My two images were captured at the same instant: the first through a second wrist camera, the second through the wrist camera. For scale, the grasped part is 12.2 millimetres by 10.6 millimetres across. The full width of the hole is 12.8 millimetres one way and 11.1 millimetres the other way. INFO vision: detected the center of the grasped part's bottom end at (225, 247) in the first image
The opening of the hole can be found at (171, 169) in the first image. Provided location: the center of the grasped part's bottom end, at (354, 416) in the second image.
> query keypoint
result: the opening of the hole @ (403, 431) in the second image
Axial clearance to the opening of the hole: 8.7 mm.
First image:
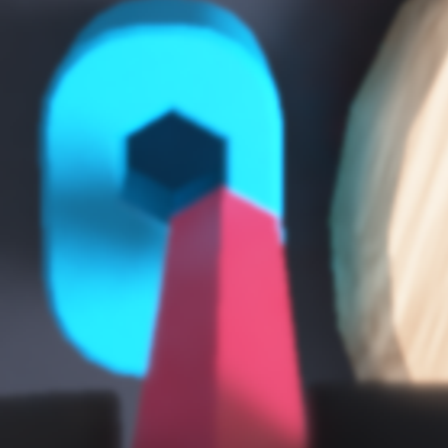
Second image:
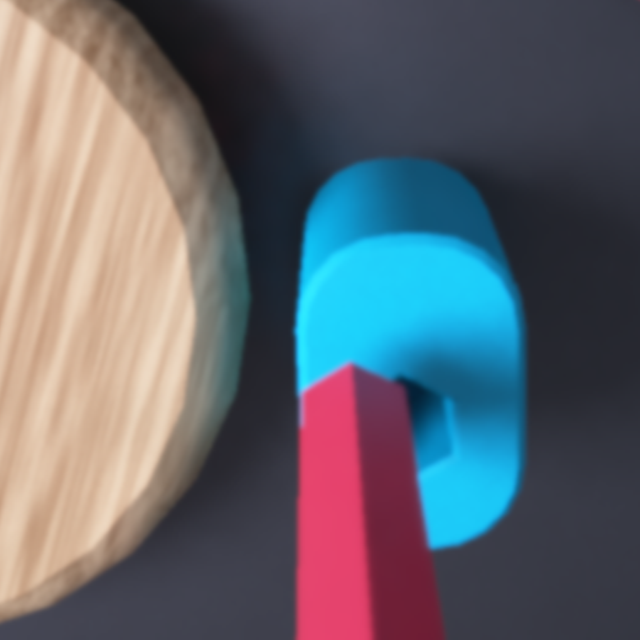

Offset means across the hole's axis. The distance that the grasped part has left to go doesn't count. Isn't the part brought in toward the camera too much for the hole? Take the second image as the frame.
Yes
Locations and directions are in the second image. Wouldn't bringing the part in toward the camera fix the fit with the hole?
No
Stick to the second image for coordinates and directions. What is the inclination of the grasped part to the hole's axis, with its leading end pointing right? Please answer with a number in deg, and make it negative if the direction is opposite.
-1
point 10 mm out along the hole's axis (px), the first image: (169, 189)
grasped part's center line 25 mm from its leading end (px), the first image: (223, 319)
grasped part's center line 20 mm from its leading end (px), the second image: (361, 522)
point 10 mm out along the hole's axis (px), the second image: (408, 477)
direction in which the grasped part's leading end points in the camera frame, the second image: [0.03, -0.19, 0.98]
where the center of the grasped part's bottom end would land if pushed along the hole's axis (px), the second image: (353, 380)
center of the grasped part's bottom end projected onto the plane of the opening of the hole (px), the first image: (223, 227)
